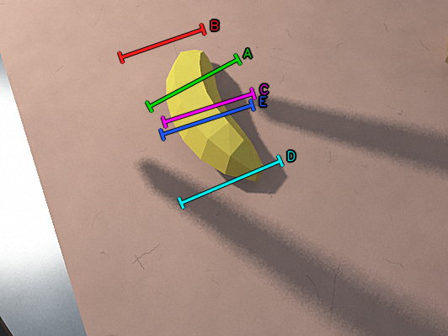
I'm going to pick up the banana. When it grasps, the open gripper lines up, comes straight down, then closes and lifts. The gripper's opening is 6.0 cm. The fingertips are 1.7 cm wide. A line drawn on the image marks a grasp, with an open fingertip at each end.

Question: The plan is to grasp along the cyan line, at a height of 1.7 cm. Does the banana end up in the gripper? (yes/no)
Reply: no
